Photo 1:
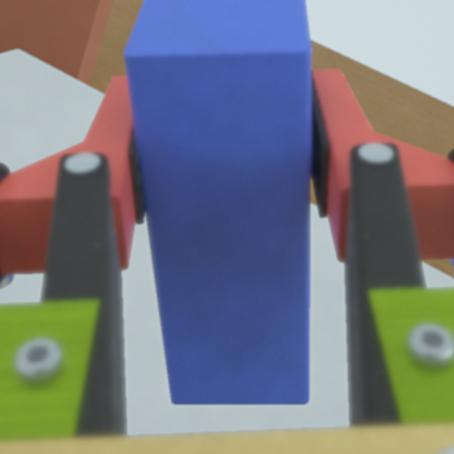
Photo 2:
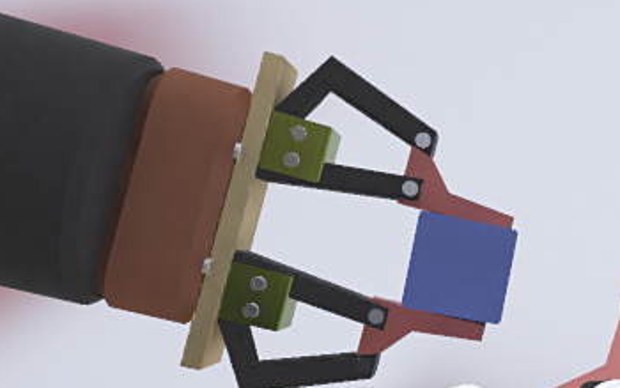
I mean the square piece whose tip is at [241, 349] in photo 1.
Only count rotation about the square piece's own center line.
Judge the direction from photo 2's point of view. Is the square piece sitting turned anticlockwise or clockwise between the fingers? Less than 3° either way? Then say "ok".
anticlockwise

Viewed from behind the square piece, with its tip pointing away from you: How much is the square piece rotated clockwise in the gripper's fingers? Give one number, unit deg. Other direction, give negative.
4

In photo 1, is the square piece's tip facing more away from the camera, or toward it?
away
